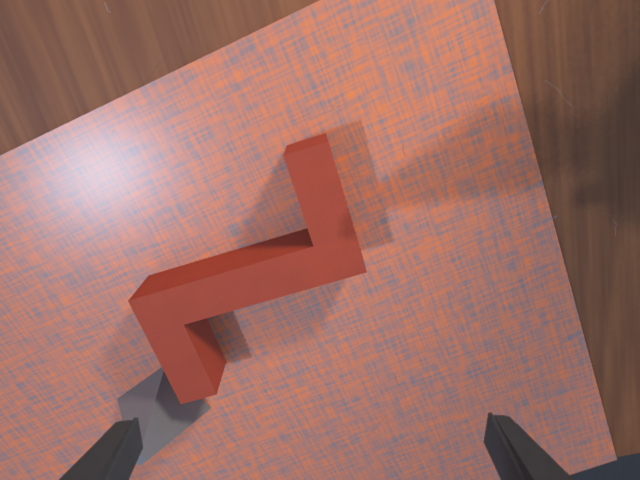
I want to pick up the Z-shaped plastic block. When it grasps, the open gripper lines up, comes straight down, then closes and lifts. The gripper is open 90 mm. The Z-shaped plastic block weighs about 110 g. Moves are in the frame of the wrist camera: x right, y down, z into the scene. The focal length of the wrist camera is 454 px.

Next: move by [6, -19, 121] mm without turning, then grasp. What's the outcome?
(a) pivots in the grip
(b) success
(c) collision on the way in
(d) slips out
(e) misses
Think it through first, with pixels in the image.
Open fingertips: [243, 299] and [414, 297]
Their height above the table: 15 mm
Way in: a finger hits the Z-shaped plastic block at [237, 303].
Answer: c
